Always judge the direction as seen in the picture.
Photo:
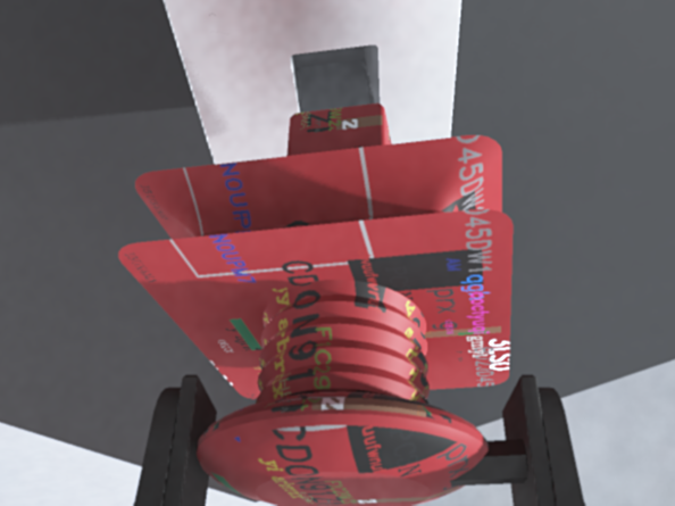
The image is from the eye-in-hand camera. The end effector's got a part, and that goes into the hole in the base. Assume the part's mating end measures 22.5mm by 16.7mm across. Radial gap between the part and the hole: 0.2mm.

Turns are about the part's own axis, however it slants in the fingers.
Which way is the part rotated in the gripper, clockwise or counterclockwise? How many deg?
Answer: counterclockwise, 10 degrees

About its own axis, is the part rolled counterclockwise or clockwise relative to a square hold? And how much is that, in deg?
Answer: counterclockwise, 10 degrees
